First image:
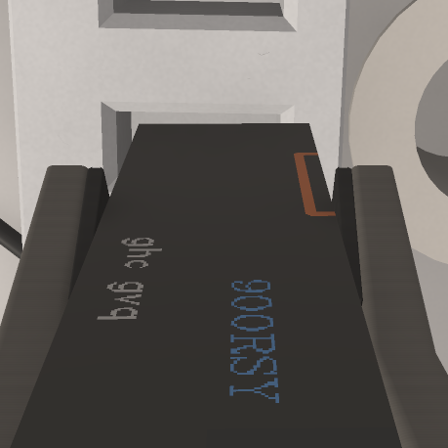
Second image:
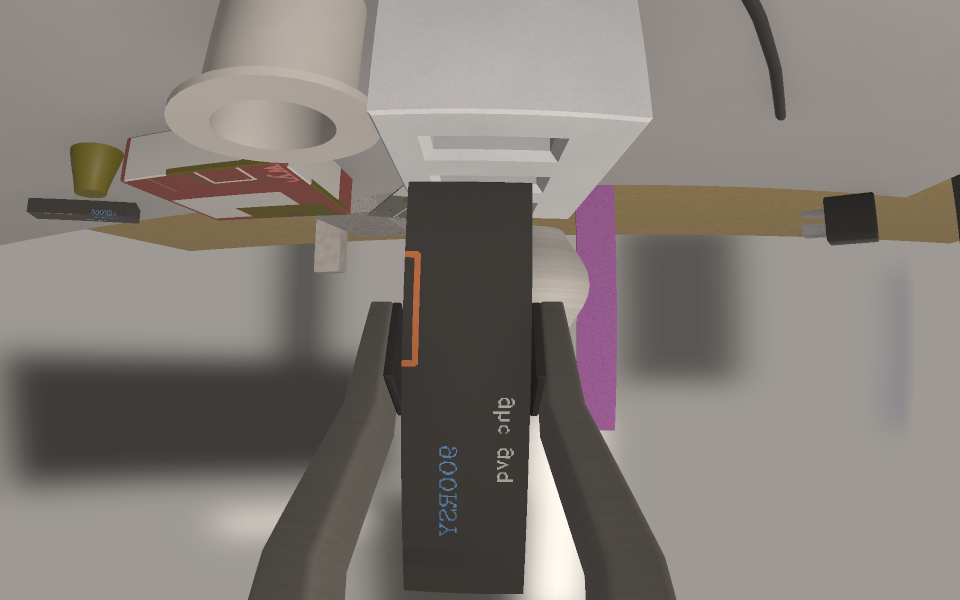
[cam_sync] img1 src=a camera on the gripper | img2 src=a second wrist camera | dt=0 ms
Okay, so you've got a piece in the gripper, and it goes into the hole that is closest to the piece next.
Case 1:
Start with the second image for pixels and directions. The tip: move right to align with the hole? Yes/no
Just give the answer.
yes

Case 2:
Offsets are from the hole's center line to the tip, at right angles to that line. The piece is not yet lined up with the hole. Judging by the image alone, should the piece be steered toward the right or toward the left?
Toward the right

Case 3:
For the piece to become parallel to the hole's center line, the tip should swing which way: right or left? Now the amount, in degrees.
left, 1°

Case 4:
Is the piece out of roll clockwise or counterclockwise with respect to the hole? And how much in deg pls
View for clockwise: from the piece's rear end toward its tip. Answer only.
counterclockwise, 1°

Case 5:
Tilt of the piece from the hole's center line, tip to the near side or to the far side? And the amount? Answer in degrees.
far side, 1°

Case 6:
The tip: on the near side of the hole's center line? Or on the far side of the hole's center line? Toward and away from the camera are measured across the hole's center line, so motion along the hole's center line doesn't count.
far side

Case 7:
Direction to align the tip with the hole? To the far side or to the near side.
near side
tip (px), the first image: [224, 154]
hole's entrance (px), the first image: [197, 149]
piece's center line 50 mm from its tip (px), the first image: [216, 319]
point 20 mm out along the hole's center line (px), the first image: [189, 190]
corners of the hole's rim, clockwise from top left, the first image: [114, 114], [281, 117], [279, 183], [115, 180]
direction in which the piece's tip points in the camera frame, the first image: [-0.02, -0.31, 0.95]
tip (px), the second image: [471, 188]
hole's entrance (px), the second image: [492, 149]
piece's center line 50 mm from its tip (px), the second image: [465, 433]
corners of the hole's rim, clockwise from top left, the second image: [428, 139], [558, 141], [550, 159], [432, 157]
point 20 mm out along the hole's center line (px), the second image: [492, 243]
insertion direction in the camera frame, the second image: [0.01, -1.00, 0.06]
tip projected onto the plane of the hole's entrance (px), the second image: [471, 151]
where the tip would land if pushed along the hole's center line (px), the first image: [225, 139]

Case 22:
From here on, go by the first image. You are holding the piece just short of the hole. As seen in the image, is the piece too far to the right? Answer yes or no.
Yes

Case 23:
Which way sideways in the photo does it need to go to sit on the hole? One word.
left
